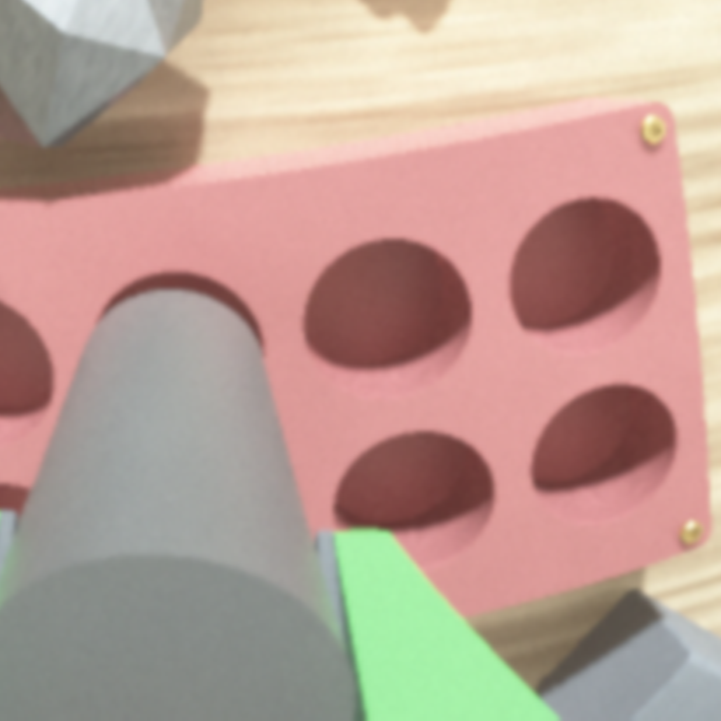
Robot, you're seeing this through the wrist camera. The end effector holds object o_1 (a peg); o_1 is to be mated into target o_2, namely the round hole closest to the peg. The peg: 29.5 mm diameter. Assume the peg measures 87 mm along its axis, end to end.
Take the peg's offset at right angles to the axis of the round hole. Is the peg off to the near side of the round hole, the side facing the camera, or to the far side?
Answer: near
